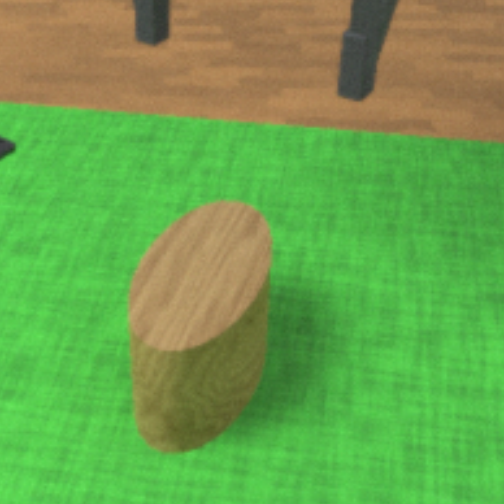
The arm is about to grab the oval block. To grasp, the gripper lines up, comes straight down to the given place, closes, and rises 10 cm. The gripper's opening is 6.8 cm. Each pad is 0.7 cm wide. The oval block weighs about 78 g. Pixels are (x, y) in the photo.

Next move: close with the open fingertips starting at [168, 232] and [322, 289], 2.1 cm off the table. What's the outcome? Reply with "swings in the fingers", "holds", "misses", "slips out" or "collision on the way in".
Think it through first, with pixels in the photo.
Way in: clear.
The fingers overlap it by 2.4 cm from their tips.
They meet a corner or a slope.
That's too steep for friction to hold.
Answer: slips out
